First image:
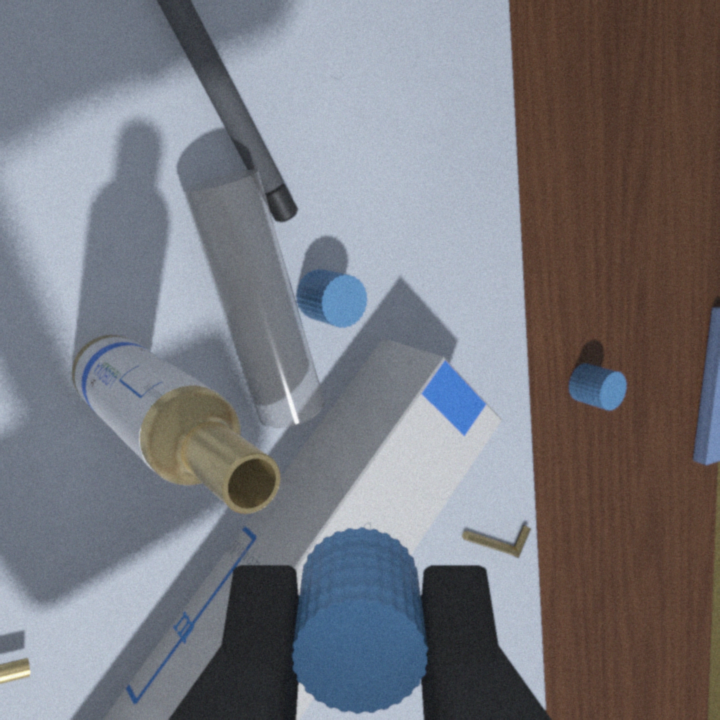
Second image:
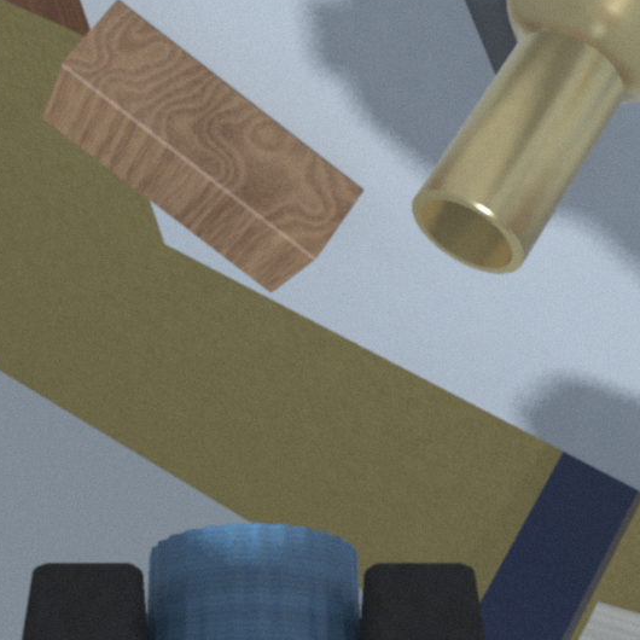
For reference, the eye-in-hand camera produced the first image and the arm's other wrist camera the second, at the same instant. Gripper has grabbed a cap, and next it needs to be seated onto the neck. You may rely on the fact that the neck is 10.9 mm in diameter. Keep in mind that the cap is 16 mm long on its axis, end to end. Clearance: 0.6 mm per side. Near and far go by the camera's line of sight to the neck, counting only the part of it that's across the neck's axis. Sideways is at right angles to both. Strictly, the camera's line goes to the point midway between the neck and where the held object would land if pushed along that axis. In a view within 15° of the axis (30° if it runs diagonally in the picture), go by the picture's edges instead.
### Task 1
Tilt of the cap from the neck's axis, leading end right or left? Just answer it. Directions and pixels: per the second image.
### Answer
Left
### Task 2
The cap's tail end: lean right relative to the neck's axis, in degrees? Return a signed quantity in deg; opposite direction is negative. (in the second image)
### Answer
32
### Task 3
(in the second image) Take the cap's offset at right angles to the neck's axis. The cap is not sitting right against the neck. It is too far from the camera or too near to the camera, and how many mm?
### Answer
Too near to the camera, by 2 mm.
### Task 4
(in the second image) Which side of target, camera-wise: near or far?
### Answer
Near.
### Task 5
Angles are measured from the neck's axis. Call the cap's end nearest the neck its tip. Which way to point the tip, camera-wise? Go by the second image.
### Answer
Toward the camera.
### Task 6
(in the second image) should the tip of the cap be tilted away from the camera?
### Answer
no
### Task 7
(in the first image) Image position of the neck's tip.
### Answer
(252, 483)
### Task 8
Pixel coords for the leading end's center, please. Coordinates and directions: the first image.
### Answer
(359, 578)
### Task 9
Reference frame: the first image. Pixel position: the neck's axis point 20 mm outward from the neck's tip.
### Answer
(310, 529)
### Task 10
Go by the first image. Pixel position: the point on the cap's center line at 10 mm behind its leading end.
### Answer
(359, 626)
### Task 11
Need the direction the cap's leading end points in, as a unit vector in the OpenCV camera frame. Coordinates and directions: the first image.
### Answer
[0.00, -0.31, 0.95]
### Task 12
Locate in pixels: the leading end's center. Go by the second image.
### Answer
(253, 556)
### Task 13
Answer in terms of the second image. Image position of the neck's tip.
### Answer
(465, 234)
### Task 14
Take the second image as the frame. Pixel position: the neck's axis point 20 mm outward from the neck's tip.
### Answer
(345, 421)
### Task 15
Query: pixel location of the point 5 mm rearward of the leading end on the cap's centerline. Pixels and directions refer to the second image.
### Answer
(253, 624)
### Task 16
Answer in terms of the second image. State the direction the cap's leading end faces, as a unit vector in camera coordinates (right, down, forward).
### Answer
[0.00, -0.85, 0.53]
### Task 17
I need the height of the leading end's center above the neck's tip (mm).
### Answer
33
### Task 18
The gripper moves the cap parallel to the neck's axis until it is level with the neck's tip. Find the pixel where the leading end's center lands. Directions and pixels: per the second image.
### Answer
(466, 225)
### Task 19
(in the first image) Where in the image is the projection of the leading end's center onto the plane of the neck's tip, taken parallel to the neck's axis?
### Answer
(253, 492)
